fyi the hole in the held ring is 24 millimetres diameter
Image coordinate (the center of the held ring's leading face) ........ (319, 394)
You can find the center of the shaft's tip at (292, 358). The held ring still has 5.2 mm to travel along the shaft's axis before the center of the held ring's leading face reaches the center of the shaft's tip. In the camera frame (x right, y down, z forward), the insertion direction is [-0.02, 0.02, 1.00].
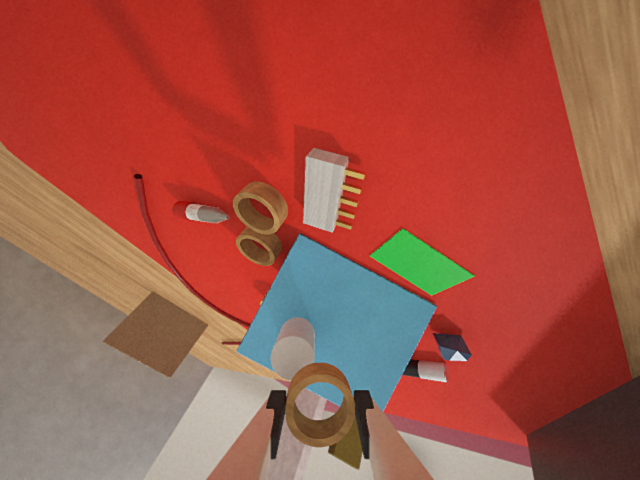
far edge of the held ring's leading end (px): (316, 427)
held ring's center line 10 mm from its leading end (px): (320, 407)
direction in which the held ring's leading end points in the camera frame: [-0.06, 0.06, 1.00]
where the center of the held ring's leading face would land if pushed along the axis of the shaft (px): (318, 388)
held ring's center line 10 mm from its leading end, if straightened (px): (319, 408)
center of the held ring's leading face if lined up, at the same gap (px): (291, 363)

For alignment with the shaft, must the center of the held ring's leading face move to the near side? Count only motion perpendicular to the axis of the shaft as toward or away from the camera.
yes

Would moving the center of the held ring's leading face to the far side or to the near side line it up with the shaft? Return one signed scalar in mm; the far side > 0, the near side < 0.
-14.1

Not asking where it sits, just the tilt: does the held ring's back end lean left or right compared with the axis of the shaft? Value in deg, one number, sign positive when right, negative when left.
+2.2

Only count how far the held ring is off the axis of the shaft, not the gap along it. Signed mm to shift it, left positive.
14.7 mm

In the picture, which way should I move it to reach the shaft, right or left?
left
